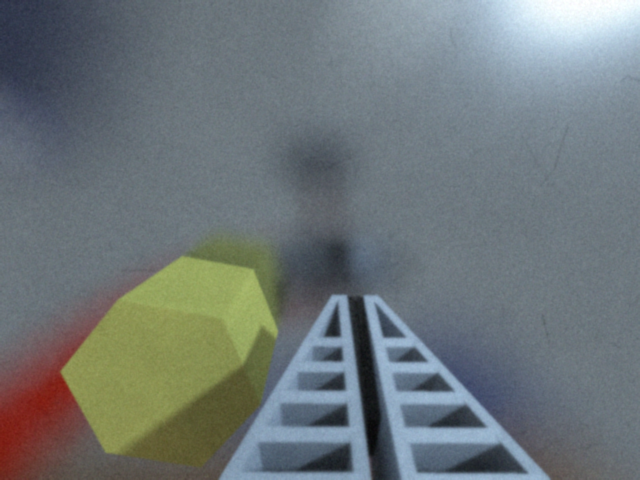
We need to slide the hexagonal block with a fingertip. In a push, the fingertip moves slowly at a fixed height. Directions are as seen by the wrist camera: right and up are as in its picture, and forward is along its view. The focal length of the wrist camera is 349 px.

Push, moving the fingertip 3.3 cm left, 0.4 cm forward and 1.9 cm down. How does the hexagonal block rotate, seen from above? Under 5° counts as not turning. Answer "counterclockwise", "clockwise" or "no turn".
clockwise

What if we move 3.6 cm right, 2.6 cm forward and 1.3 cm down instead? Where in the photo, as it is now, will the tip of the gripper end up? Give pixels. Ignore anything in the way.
[450, 335]

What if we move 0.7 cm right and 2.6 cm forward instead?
[367, 297]
